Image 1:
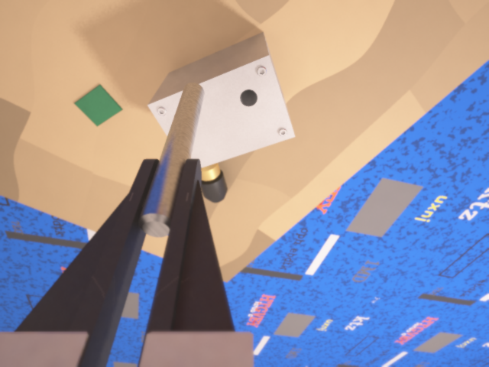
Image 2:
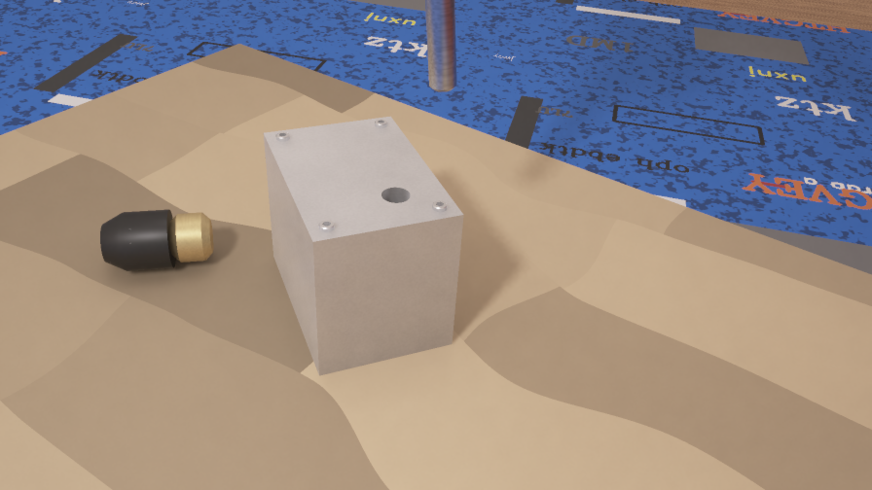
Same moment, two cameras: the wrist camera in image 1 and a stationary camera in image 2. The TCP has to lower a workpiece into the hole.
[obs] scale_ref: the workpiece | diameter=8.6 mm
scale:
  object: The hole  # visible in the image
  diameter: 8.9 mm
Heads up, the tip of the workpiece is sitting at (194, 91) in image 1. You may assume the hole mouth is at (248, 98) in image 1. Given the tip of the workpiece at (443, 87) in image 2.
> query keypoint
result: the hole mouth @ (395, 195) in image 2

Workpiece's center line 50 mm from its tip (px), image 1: (171, 173)
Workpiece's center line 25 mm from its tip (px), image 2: (440, 8)
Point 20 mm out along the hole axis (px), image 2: (397, 137)
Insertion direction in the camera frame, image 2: [-0.06, 0.81, 0.59]
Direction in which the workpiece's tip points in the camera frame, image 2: [0.04, 0.81, 0.59]
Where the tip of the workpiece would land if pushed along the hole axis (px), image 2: (438, 160)
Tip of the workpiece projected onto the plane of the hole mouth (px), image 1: (201, 71)

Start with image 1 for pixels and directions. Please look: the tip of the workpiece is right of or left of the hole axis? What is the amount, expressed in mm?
Left, 24.6 mm

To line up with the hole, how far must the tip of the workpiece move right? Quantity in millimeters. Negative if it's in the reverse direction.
24.6

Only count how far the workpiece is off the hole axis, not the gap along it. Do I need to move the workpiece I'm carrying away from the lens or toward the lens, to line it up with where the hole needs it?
I need to move it away from the lens.

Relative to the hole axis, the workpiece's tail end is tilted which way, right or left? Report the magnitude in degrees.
Right, 1°

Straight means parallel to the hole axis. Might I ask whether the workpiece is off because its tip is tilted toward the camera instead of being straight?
Yes

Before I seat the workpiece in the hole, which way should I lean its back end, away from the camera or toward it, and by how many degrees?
Toward the camera, by 5 degrees.
